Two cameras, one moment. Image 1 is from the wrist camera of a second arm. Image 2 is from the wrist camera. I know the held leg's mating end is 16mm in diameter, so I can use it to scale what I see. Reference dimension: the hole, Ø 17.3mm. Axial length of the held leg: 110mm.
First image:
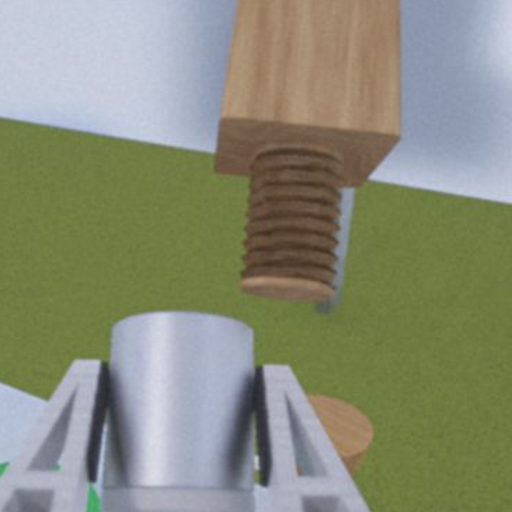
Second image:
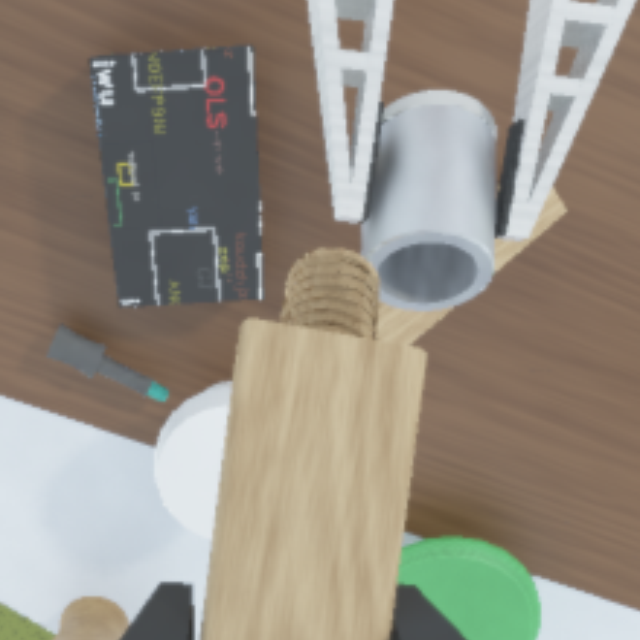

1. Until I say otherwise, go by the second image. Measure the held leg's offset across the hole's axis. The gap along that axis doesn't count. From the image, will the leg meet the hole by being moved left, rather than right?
No
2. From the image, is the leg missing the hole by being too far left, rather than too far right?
Yes
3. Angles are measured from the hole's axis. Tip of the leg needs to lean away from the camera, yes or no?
No
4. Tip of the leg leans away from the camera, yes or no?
Yes
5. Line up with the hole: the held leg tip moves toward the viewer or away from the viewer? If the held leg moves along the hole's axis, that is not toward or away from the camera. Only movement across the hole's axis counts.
Away
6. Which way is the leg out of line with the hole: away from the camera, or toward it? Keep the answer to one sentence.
It is out of line toward the camera.
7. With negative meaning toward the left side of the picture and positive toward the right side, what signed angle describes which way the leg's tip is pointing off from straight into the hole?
+2.6°
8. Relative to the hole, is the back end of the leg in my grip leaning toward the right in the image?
No
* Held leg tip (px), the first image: [286, 293]
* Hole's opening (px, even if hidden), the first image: [183, 331]
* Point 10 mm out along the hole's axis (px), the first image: [184, 273]
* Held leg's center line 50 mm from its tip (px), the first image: [309, 14]
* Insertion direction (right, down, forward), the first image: [-0.02, 0.93, -0.37]
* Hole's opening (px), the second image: [426, 274]
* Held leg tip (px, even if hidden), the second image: [333, 282]
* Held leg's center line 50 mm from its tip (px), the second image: [300, 538]
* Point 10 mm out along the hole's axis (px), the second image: [425, 325]
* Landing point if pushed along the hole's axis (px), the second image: [335, 252]
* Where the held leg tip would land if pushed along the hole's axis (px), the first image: [287, 328]
